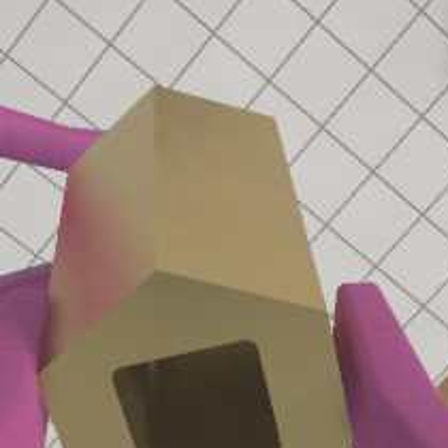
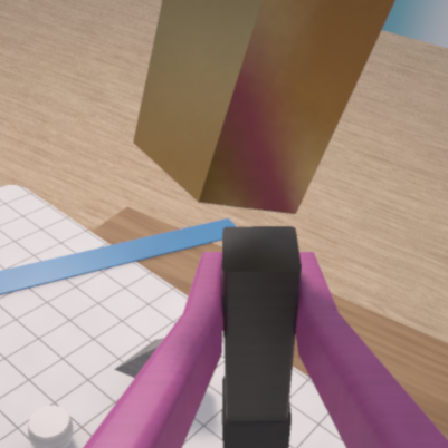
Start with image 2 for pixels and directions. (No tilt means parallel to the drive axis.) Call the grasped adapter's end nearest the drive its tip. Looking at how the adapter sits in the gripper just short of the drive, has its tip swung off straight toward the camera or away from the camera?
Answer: Its tip has swung 1.5° away from the camera.
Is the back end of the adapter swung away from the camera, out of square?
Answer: No
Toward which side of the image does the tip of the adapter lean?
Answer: Left
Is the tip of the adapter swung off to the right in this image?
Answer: No.
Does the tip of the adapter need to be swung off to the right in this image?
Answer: Yes.
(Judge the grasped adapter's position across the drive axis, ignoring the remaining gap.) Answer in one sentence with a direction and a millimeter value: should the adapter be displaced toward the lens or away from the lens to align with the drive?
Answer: It should be displaced 5 mm toward the lens.
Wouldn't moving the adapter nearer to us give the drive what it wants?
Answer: Yes
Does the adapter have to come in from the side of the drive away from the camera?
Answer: Yes
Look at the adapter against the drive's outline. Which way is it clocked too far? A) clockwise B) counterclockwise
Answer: B
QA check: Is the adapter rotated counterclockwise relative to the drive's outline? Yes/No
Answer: Yes
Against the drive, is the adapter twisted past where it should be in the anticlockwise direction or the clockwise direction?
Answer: anticlockwise
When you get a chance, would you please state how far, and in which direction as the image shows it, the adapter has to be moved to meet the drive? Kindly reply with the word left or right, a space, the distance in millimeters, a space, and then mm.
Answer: right 5 mm
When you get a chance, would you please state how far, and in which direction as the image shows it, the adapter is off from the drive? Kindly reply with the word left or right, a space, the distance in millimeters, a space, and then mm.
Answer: left 5 mm
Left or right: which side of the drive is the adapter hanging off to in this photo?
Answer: left
